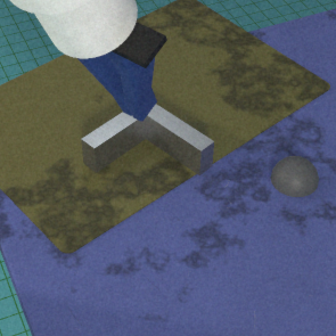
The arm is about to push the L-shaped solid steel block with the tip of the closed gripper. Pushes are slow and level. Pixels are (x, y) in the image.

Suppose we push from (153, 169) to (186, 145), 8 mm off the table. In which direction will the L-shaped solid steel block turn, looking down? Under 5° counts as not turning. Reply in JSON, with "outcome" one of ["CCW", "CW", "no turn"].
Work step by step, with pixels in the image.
In the image, it goes mostly right.
The center of mass is at (147, 137). Projected to the push's height, it's at (147, 143).
The push's line passes below the center of mass.
Pushing right, below the center of mass, turns it counterclockwise.
Answer: {"outcome": "CCW"}
